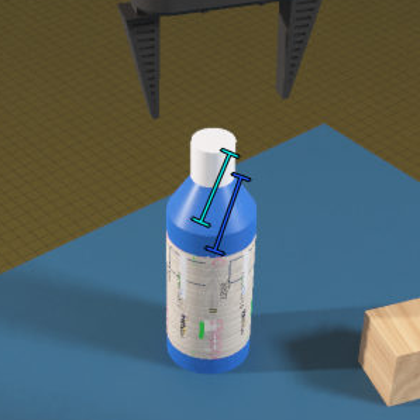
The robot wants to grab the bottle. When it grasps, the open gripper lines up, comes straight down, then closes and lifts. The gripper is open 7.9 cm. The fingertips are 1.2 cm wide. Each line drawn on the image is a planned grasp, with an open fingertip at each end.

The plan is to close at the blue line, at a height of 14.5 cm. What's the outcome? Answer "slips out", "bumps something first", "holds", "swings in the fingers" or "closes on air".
bumps something first
